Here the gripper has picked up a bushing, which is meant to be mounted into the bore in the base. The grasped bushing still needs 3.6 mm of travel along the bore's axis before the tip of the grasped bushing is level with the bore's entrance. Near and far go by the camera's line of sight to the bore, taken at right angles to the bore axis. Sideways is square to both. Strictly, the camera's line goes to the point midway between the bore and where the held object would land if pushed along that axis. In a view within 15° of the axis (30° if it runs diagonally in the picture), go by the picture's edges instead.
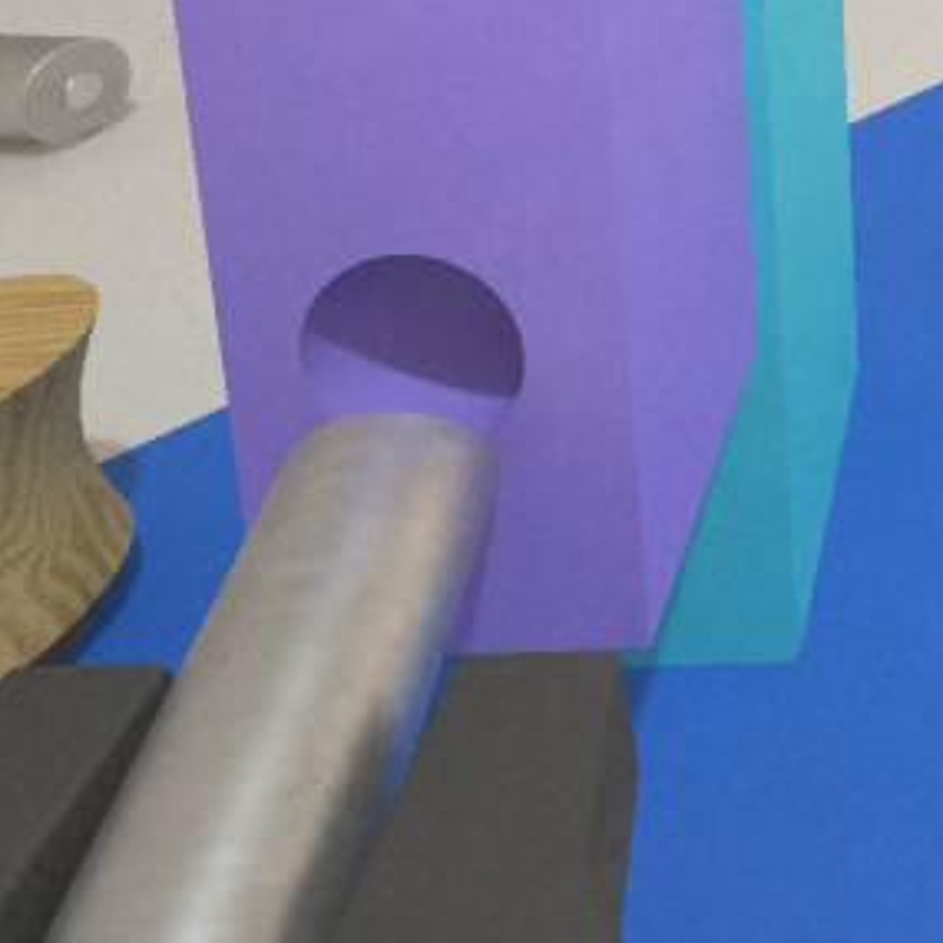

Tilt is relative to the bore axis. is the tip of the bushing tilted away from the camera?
no
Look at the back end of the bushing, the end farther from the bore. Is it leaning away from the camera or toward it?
Away
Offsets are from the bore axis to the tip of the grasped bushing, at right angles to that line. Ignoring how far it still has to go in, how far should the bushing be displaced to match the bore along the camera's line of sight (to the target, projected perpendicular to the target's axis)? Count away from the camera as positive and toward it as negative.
-4.9 mm
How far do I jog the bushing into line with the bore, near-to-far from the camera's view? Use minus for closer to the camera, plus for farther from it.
-4.9 mm
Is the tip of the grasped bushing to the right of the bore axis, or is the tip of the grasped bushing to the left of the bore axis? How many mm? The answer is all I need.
4.3 mm right
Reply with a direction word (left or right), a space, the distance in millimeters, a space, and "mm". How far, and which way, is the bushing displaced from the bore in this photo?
right 4.3 mm
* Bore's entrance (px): (412, 356)
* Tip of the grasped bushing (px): (395, 472)
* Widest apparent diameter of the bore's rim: 227 px
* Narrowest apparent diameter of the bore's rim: 199 px
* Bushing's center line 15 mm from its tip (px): (284, 745)
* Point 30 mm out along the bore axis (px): (6, 845)
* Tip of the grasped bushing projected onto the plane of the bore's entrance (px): (424, 433)
